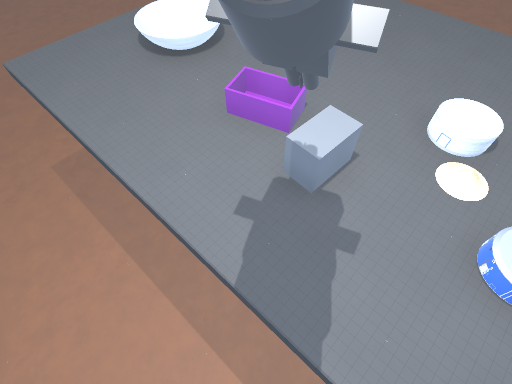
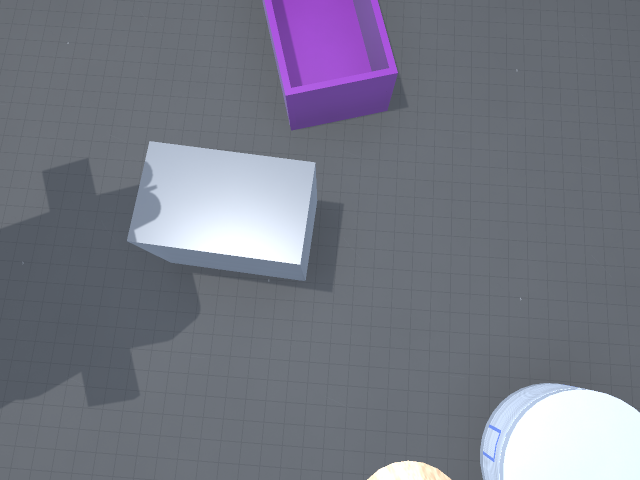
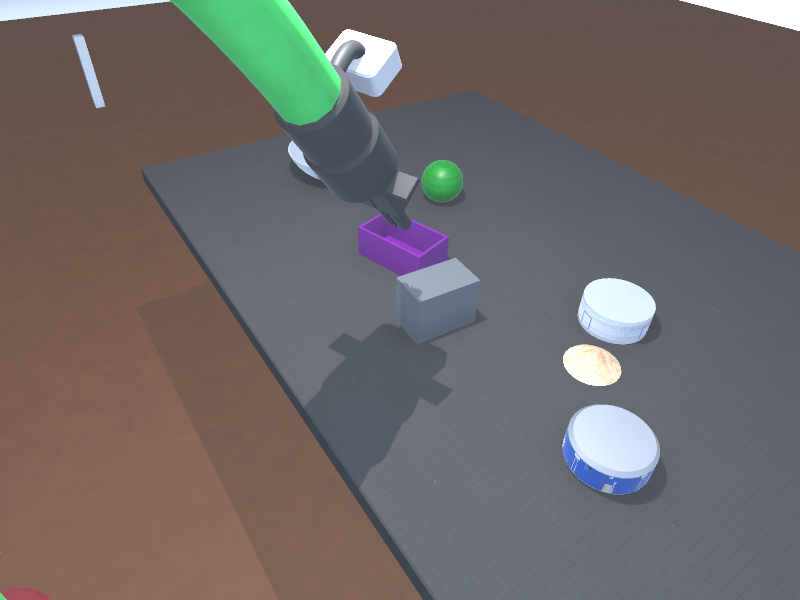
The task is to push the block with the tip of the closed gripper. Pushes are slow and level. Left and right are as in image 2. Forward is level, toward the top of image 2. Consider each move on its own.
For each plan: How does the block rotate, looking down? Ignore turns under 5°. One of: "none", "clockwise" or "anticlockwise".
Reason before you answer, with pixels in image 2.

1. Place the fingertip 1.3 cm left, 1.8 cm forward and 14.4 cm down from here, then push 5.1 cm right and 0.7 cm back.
Center of mass: (235, 218)
Path: (135, 180) to (218, 191)
Looking along the push, its line passes 1.9 cm left of the center of mass.
Pushing on the left turns it clockwise.
Answer: clockwise

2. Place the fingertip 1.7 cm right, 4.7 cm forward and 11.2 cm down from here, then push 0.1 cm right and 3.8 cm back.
Center of mass: (235, 218)
Path: (169, 111) to (167, 177)
Looking along the push, its line passes 3.4 cm right of the center of mass.
Pushing on the right turns it counterclockwise.
Answer: anticlockwise

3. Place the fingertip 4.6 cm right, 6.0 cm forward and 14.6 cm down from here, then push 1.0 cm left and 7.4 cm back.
Center of mass: (235, 218)
Path: (234, 117) to (212, 233)
Looking along the push, its line passes 1.6 cm right of the center of mass.
Pushing on the right turns it counterclockwise.
Answer: anticlockwise

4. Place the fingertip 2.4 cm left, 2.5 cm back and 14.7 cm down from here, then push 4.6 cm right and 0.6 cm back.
Center of mass: (235, 218)
Path: (111, 250) to (188, 260)
Looking along the push, its line passes 2.5 cm right of the center of mass.
Pushing on the right turns it counterclockwise.
Answer: anticlockwise

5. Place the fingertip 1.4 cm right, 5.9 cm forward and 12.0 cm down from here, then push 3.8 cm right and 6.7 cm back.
Center of mass: (235, 218)
Path: (170, 98) to (231, 211)
The line of the push goes through the center of mass.
The fingertip meets that side 37° from head-on, so it slides along it, and the force ends up right of the center of mass.
That turns it counterclockwise.
Answer: anticlockwise
